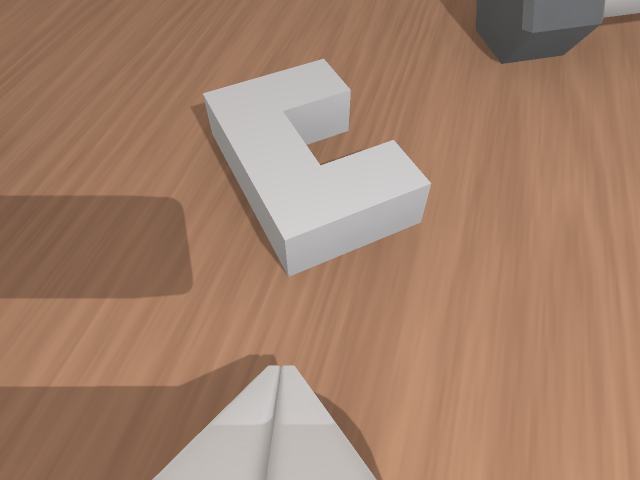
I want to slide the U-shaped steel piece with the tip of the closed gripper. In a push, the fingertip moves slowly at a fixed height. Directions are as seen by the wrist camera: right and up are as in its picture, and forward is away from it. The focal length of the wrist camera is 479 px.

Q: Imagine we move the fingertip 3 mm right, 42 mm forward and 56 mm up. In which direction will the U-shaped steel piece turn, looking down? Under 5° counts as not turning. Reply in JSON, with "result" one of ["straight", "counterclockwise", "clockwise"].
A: {"result": "straight"}

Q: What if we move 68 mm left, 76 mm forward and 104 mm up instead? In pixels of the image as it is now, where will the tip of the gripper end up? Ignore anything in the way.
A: (134, 76)
